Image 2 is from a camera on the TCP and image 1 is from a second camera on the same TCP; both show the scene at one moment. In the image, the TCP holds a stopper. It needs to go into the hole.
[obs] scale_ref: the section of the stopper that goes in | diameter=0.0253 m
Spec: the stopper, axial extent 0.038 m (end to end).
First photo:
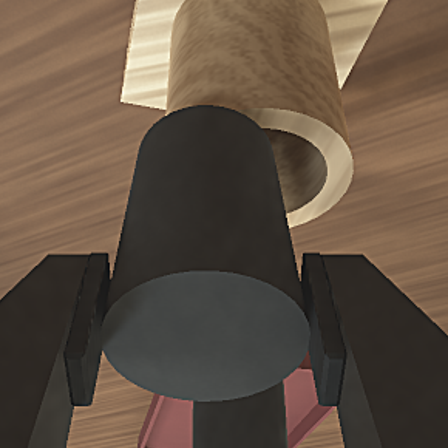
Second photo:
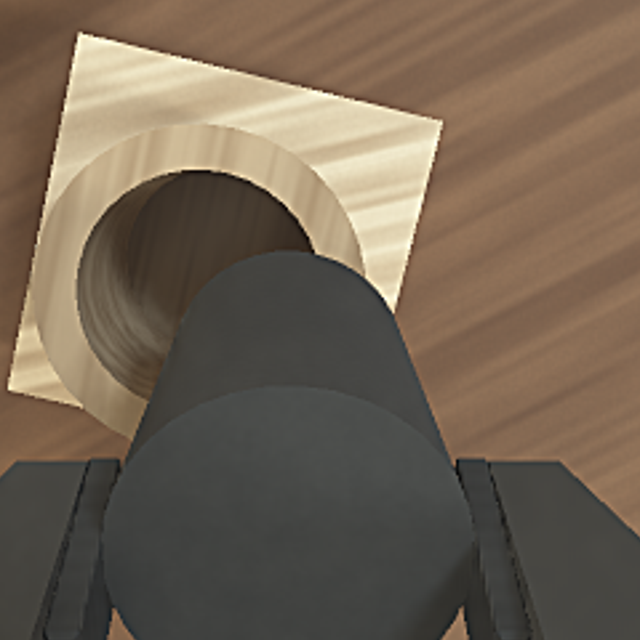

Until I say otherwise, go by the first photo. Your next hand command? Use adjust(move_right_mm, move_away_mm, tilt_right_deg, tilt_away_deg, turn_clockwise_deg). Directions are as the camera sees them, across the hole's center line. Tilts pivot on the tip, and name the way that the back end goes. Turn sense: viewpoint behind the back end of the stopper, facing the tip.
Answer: adjust(9.1, 7.2, -1, 11, 0)
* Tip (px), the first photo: [205, 163]
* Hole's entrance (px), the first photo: [256, 177]
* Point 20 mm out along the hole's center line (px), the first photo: [262, 270]
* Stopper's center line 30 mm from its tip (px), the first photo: [205, 294]
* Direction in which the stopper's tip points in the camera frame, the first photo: [0.00, -0.63, 0.78]
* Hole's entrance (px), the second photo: [199, 293]
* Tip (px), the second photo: [288, 360]
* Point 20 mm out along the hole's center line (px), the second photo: [181, 321]
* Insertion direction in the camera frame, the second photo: [-0.01, -0.17, 0.99]
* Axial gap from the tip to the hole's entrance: 2.5 mm
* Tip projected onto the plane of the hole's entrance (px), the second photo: [288, 356]
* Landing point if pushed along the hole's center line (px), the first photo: [205, 152]
